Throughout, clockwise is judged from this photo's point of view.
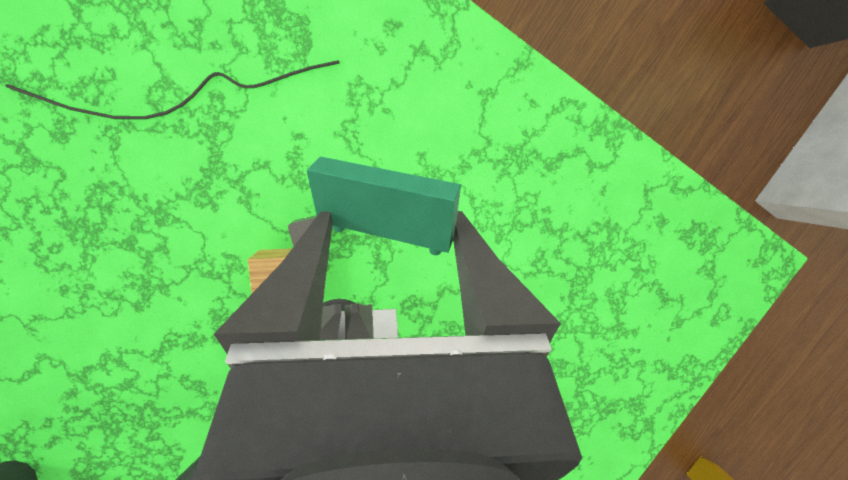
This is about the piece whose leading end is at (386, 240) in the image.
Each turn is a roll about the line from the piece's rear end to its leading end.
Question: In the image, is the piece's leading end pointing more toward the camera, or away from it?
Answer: Away

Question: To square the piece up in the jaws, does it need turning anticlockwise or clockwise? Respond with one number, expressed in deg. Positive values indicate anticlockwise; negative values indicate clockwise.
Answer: +21

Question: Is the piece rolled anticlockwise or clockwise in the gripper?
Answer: Clockwise
